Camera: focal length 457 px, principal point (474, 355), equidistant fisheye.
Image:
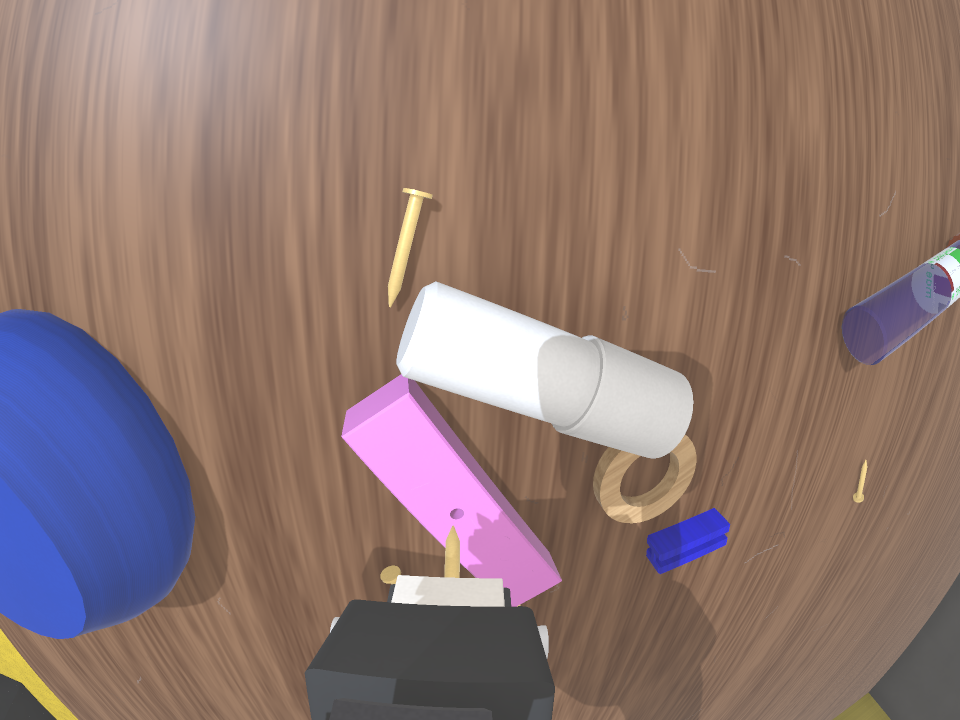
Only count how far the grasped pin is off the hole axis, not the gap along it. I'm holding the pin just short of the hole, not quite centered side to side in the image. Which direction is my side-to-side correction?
Rightward.
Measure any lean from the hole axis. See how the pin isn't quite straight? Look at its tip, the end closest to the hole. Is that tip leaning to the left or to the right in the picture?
Right
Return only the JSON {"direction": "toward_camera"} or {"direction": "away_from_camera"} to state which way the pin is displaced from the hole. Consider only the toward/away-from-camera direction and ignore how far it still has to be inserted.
{"direction": "toward_camera"}
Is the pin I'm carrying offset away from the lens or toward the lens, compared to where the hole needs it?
It's offset toward the lens.
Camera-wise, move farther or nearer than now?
Farther
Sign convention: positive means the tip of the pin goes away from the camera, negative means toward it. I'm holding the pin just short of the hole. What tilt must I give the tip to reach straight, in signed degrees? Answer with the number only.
6
